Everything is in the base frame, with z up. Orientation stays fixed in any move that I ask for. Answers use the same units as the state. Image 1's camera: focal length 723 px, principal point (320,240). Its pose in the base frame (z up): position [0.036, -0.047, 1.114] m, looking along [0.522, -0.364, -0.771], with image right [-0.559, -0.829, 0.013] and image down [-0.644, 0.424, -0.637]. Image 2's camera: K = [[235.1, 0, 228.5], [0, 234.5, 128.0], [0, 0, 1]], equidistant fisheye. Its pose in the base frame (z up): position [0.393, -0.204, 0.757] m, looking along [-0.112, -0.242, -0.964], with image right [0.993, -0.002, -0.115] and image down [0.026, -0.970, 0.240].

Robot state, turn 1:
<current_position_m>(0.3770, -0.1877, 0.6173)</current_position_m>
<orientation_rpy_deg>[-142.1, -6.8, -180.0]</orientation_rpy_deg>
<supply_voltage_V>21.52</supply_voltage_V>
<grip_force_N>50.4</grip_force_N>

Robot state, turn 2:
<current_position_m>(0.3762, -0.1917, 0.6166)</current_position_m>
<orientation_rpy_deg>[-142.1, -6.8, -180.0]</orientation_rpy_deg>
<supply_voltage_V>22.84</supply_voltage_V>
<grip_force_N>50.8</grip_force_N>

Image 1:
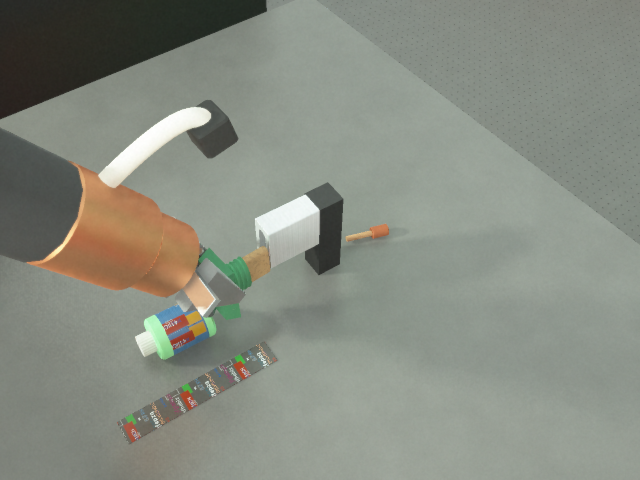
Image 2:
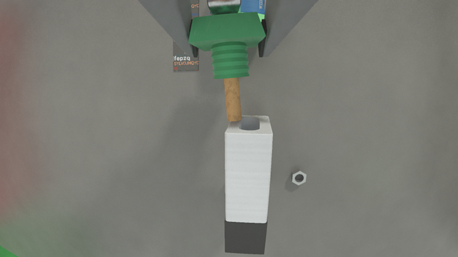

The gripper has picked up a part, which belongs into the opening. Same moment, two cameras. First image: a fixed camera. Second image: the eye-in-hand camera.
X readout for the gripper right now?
0.3762 m
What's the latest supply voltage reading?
22.84 V
